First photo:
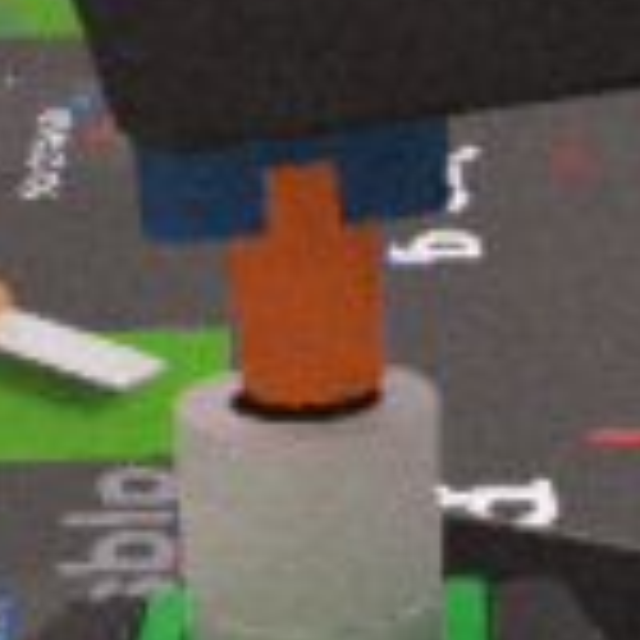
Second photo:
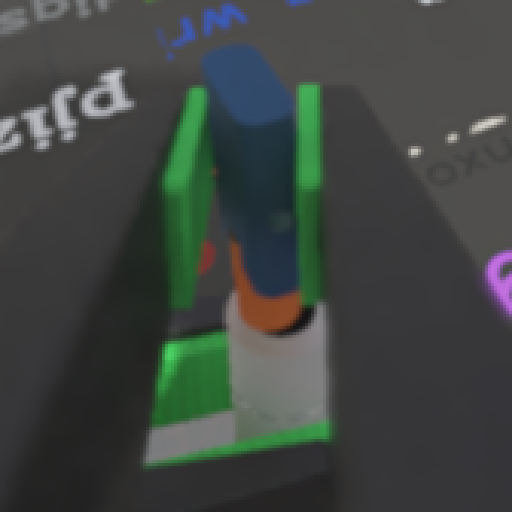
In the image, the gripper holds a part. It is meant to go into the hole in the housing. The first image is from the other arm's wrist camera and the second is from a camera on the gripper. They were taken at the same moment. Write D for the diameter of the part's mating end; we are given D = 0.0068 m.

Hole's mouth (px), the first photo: (305, 398)
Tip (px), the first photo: (315, 380)
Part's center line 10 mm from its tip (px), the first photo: (294, 174)
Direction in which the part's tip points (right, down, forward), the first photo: [0.08, 0.96, 0.26]
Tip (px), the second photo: (269, 307)
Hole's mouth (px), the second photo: (283, 309)
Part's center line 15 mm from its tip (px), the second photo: (258, 196)
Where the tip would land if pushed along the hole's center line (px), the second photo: (270, 317)
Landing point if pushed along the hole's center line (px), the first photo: (316, 408)

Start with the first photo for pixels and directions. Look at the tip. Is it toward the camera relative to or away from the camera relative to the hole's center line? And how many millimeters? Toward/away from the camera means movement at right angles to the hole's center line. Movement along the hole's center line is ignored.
2 mm toward

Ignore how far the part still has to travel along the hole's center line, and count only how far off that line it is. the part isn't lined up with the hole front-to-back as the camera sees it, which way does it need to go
back, away from the camera

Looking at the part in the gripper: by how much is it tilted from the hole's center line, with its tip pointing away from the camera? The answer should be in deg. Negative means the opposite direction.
1

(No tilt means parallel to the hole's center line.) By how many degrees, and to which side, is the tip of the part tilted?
3° to the right

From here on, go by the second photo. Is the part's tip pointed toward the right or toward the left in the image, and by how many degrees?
Toward the right, 2°

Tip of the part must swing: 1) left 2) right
1
